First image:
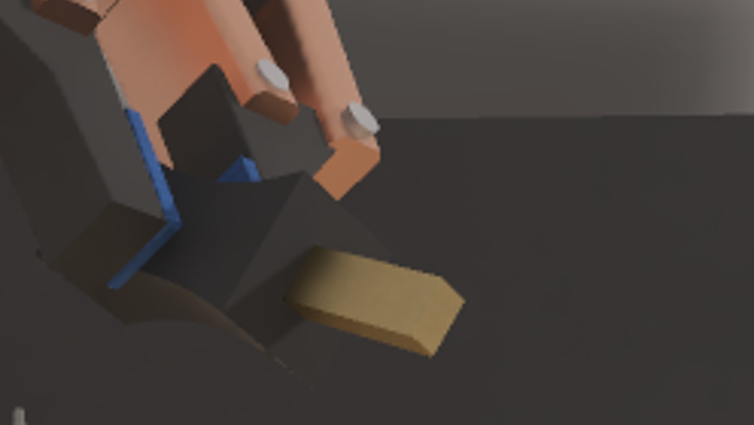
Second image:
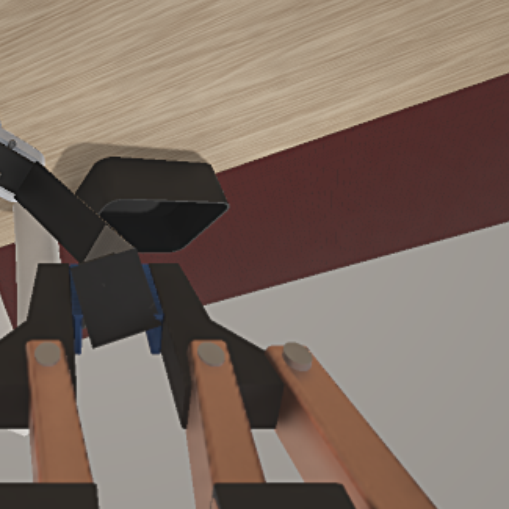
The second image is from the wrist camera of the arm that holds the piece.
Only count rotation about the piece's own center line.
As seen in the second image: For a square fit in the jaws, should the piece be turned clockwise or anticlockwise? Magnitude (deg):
Clockwise, 16°

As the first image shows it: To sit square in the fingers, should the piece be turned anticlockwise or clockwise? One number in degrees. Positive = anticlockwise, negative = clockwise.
16

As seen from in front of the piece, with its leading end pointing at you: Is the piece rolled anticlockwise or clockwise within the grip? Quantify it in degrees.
Clockwise, 16°
